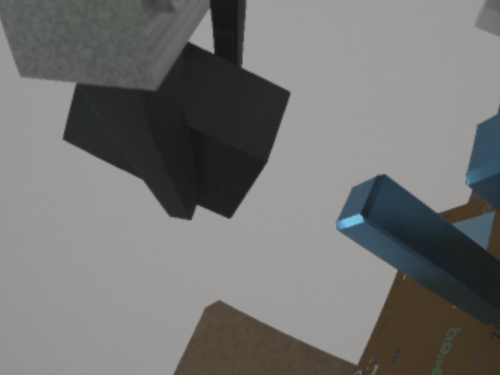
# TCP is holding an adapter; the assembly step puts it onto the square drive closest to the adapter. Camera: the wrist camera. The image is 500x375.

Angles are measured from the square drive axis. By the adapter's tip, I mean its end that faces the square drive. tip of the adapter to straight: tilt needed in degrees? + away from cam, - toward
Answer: -4°
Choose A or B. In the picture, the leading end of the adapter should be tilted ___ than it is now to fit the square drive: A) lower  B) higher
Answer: A
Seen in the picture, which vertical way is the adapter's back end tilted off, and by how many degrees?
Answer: Down, 10°
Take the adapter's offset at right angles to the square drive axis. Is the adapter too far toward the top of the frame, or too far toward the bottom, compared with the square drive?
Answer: Too far toward the bottom
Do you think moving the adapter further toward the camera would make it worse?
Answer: Yes
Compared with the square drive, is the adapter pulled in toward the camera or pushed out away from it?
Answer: Pulled in
